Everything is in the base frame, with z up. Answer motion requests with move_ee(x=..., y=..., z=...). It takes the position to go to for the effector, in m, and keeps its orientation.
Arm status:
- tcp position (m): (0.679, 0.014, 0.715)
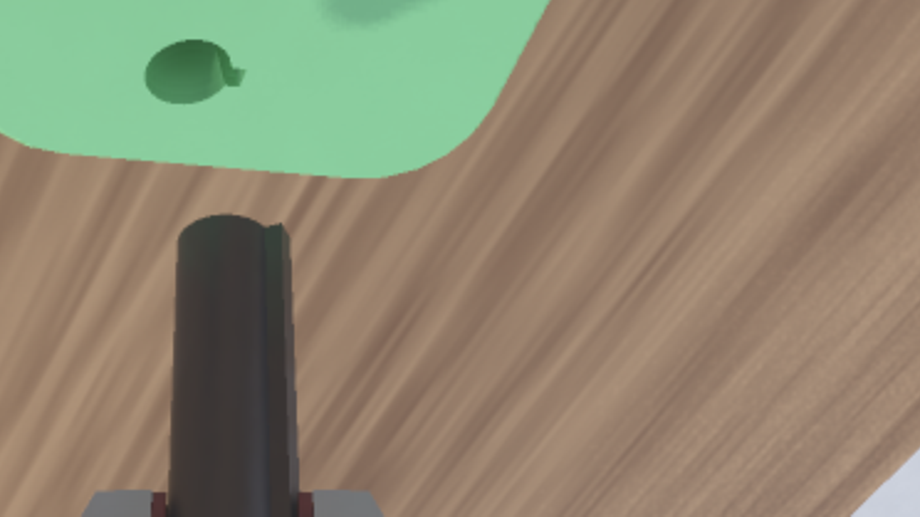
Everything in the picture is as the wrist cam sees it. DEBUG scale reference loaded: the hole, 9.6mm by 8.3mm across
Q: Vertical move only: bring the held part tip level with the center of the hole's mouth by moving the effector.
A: move_ee(x=0.679, y=0.014, z=0.695)
